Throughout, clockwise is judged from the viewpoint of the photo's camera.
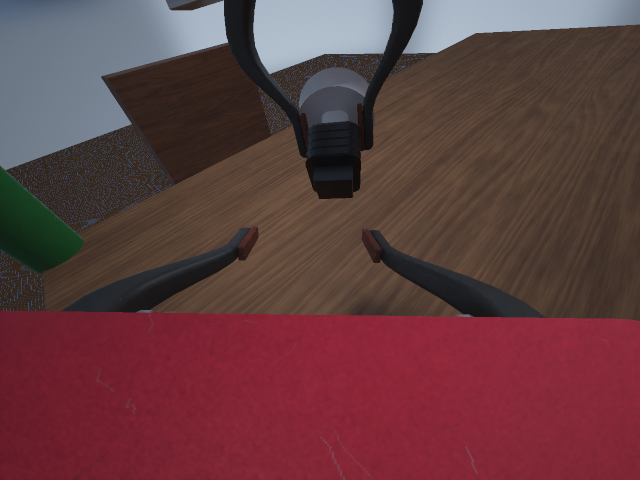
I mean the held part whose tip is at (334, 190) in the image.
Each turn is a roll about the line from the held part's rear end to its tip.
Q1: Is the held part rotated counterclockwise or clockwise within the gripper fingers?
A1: Clockwise
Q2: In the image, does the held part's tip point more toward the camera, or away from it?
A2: Toward
